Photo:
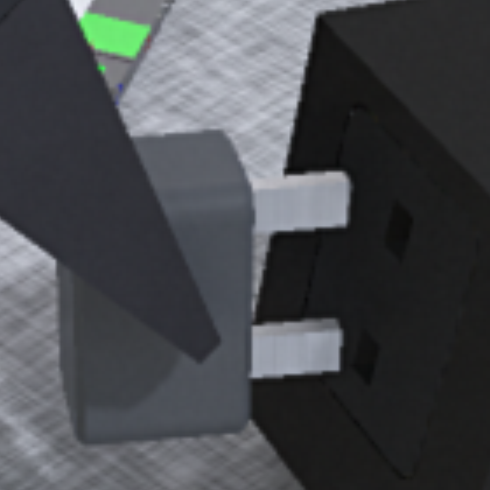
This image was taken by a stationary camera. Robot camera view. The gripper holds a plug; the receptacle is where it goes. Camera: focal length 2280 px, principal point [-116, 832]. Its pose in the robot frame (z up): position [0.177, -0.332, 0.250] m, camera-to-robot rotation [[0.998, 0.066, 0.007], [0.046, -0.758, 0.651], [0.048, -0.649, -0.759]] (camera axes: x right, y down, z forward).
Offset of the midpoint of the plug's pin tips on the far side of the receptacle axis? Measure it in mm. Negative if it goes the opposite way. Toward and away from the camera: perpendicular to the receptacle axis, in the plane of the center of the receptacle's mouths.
-4

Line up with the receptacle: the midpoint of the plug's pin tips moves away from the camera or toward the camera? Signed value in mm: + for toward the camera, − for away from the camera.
-4

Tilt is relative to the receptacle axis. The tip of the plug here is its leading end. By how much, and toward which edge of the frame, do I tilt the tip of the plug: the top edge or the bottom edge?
7.0° toward the top edge

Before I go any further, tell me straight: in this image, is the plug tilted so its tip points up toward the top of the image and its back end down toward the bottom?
No

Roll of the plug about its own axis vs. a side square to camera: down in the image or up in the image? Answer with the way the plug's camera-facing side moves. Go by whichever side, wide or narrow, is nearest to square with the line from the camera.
down

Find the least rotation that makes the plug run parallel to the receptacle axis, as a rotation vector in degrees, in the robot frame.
[-3, 6, 18]

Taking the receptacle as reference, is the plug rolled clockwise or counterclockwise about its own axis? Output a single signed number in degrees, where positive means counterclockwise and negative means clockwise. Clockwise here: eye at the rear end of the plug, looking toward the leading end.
13.5

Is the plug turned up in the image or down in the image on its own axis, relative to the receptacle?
up

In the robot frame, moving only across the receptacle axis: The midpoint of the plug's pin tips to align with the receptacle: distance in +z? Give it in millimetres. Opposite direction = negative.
-6

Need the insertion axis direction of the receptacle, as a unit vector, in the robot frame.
[0.91, 0.41, 0.00]

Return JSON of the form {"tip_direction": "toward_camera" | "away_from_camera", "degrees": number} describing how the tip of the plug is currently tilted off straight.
{"tip_direction": "toward_camera", "degrees": 18.3}

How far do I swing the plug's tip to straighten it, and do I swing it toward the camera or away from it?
18.3°, away from the camera

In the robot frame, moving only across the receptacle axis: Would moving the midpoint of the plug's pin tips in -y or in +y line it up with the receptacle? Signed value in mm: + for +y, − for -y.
0
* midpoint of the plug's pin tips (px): [344, 272]
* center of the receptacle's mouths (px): [381, 295]
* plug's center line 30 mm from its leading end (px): [133, 291]
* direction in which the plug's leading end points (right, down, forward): [1.00, -0.09, -0.01]
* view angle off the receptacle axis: 59.2°
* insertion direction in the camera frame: [0.93, -0.25, 0.28]
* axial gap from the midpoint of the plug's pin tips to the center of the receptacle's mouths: 7 mm
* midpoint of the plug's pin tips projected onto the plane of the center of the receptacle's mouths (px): [390, 262]
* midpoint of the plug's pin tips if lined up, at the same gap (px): [336, 305]
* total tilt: 19.5°
